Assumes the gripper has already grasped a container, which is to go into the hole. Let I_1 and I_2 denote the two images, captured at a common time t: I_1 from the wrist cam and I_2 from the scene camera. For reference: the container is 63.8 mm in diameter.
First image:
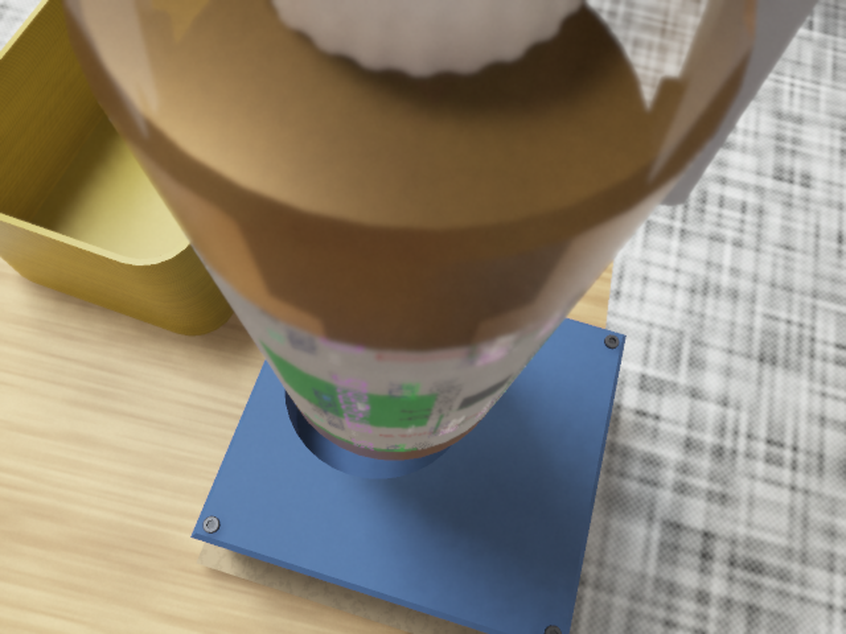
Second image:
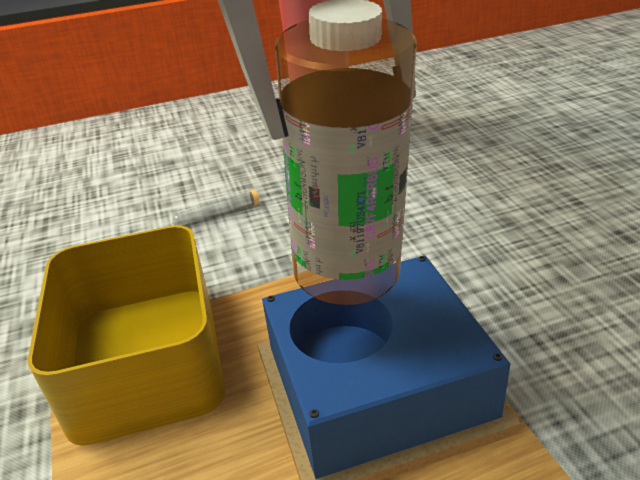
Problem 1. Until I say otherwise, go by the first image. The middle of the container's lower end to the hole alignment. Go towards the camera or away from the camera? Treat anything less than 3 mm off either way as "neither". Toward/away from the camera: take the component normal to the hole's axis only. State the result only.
Away
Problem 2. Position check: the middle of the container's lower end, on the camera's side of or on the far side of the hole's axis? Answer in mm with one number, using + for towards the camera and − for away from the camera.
+3.8
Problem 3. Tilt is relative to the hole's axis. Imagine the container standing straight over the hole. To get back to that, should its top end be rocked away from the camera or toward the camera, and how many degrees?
Away from the camera, 4 degrees.
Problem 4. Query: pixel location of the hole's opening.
[380, 383]
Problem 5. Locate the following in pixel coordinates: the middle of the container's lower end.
[395, 349]
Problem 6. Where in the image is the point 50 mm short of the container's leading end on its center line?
[398, 286]
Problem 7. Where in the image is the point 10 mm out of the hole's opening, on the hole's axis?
[379, 374]
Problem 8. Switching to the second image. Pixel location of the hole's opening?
[340, 324]
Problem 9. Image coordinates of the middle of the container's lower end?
[346, 268]
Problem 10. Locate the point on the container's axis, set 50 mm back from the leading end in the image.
[346, 200]
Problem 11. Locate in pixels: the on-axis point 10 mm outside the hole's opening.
[339, 312]
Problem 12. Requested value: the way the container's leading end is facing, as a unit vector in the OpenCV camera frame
[0.03, 0.77, 0.63]
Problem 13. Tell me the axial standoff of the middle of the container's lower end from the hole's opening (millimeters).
45.5 mm
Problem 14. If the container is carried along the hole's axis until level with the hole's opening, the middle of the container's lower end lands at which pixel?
[350, 324]
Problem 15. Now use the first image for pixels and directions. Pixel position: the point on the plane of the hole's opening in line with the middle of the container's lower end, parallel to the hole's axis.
[393, 393]
